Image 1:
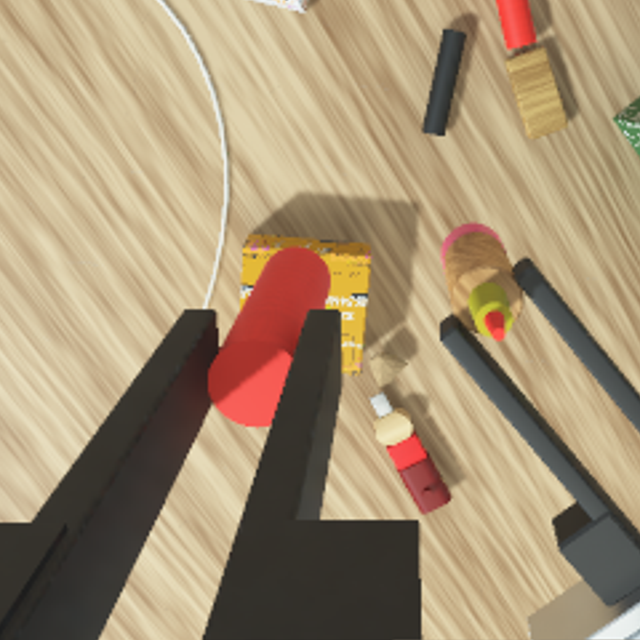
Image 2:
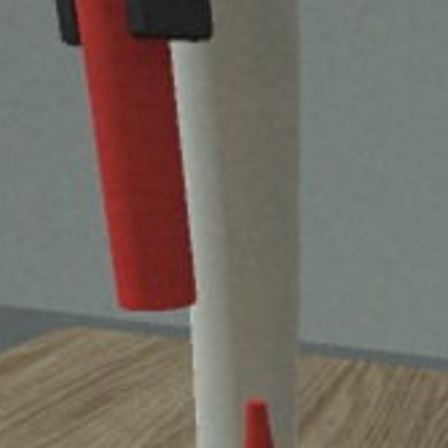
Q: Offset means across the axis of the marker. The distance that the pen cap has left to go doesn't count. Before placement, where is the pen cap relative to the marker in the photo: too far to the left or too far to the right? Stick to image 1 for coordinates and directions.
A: It's too far to the left.
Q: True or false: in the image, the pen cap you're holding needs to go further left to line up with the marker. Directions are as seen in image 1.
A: False
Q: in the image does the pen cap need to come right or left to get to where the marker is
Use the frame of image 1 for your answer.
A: right
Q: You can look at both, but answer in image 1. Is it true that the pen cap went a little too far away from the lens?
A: No
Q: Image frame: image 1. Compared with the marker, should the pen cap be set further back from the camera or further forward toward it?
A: Further back
